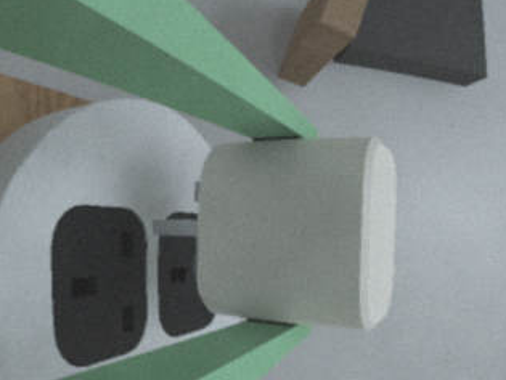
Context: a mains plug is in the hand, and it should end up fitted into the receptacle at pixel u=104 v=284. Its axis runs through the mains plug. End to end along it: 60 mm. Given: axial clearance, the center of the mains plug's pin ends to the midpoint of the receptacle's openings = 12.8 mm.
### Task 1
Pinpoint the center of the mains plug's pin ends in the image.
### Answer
(177, 227)
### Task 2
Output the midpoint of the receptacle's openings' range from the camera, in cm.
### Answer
12.8 cm
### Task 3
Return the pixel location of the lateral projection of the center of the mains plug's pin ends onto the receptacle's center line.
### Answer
(136, 289)
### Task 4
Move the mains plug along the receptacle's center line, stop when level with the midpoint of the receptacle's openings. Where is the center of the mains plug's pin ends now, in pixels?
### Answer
(145, 226)
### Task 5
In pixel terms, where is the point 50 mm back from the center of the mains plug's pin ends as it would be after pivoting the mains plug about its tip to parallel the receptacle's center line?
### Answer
(342, 233)
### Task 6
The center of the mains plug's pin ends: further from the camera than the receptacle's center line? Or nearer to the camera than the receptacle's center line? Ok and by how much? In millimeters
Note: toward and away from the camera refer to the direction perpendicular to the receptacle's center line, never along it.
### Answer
Further, 16 mm
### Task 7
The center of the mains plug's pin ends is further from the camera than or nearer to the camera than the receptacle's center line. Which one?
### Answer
Further
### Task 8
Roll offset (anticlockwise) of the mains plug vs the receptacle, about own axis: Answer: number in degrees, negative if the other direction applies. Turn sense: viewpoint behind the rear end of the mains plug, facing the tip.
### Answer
0
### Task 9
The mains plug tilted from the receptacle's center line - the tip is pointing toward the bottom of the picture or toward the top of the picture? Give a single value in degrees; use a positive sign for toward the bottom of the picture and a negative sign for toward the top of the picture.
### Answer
0
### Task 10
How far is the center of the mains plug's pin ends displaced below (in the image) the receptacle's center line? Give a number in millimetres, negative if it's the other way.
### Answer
-17
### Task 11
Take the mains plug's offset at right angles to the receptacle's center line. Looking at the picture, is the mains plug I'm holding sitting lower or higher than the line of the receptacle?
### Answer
higher
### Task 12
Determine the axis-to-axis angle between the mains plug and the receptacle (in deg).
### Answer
0 degrees
